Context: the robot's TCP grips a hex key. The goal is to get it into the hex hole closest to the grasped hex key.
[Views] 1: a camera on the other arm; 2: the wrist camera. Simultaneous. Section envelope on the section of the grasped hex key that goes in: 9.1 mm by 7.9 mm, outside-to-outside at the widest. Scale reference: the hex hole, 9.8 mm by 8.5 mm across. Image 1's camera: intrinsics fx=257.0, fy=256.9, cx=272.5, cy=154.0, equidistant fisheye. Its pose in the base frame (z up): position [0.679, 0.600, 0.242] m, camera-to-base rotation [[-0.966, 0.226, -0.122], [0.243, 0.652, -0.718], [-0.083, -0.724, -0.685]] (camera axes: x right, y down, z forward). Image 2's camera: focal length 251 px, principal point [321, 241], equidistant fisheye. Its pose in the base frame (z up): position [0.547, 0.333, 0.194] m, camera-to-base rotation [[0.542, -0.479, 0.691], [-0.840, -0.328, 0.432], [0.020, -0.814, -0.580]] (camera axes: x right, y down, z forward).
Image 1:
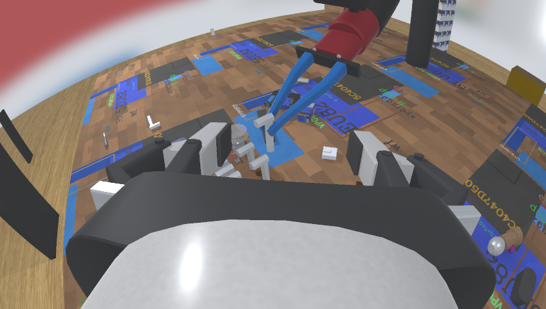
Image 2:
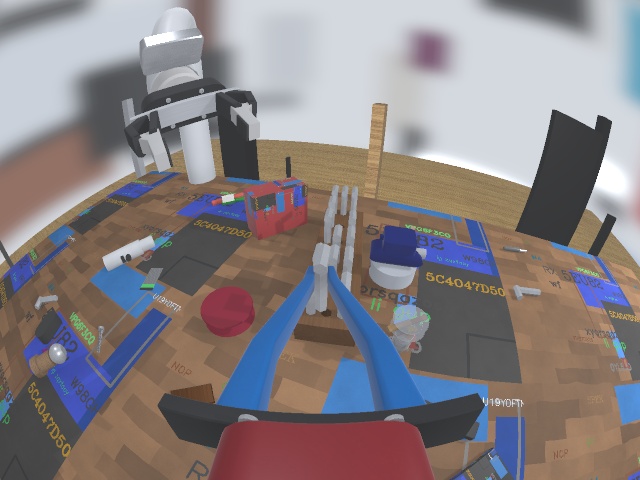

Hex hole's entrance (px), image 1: [259, 173]
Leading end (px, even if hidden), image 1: [270, 150]
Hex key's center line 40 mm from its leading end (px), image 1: [268, 120]
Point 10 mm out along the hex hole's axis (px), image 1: [258, 167]
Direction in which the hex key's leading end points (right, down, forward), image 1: [0.05, 0.73, 0.68]
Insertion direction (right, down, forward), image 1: [0.08, 0.72, 0.69]
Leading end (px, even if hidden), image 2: [321, 307]
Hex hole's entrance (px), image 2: [326, 312]
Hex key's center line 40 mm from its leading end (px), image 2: [321, 267]
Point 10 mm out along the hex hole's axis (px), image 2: [326, 305]
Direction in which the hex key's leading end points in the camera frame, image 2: [0.00, 0.79, 0.61]
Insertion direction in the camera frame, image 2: [-0.02, 0.81, 0.58]
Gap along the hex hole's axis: 27 mm
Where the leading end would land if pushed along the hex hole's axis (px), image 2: [320, 328]
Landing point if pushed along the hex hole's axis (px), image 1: [272, 167]
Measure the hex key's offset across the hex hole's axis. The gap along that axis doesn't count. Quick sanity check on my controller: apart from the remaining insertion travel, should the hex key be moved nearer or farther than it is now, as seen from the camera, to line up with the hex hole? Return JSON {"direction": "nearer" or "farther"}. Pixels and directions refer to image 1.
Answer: {"direction": "nearer"}
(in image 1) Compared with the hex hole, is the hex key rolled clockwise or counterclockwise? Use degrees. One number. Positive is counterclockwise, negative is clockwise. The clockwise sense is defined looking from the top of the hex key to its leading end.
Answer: -0.1
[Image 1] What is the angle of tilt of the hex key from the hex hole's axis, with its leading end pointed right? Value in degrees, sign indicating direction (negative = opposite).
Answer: -2.2
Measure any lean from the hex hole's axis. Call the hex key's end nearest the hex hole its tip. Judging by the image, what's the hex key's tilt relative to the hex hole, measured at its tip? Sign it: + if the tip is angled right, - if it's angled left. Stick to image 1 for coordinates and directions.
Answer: -2.2°
